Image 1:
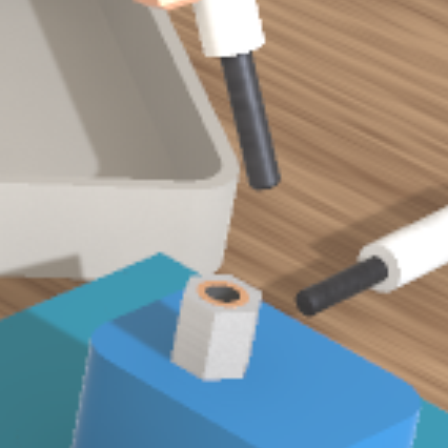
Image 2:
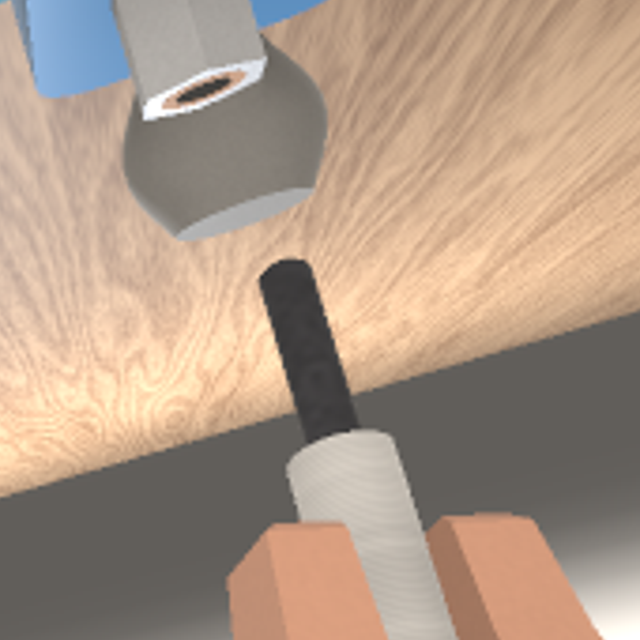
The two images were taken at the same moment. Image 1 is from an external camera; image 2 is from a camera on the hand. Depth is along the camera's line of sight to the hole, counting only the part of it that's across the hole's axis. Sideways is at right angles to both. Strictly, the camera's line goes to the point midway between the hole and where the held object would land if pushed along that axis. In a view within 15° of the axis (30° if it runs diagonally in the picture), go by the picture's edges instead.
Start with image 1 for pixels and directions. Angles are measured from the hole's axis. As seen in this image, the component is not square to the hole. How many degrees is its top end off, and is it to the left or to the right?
22.7 degrees, to the left
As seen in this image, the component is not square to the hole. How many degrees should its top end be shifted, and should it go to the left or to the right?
22.7 degrees, to the right
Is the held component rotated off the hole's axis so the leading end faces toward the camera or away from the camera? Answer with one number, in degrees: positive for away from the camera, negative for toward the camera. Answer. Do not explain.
-12.2
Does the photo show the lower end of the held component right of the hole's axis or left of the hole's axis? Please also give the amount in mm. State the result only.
right, 3 mm
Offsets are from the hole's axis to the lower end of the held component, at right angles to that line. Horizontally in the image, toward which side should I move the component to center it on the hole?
The left.
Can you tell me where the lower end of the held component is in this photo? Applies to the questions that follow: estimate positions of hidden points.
(266, 186)
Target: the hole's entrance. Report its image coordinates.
(222, 293)
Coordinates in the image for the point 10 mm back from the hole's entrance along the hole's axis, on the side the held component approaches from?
(236, 224)
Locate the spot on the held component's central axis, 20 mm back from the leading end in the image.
(230, 32)
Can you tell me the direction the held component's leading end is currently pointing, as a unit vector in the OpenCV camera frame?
[0.25, 0.95, 0.18]
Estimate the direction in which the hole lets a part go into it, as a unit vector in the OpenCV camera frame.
[-0.09, 0.88, 0.46]
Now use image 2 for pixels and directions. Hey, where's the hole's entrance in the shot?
(203, 90)
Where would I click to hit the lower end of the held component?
(282, 269)
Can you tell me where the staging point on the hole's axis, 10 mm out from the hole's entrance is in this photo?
(238, 207)
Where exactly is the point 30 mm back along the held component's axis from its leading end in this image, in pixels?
(382, 597)
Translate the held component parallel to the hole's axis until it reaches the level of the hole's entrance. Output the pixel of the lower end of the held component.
(228, 87)
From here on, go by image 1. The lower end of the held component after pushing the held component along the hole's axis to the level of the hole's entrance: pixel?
(245, 295)
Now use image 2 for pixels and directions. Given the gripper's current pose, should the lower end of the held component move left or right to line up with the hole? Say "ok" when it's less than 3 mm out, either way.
ok
